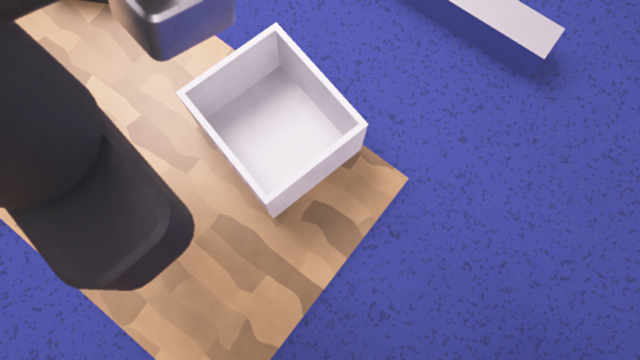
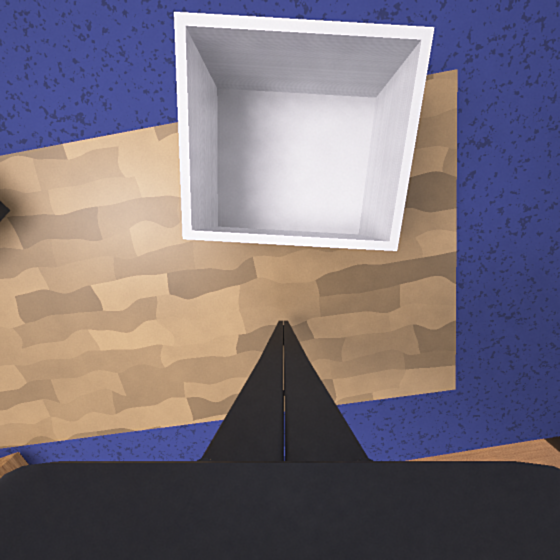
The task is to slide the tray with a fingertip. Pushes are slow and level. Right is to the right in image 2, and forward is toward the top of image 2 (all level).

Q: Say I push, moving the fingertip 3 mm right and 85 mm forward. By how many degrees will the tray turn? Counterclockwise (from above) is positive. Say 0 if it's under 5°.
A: 0

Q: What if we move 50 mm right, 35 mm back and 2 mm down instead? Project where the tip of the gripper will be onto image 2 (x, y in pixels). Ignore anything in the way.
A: [354, 369]

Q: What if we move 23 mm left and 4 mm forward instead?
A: [249, 318]

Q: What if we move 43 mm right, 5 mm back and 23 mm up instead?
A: [357, 349]

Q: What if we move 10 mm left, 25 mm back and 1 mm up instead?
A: [269, 358]
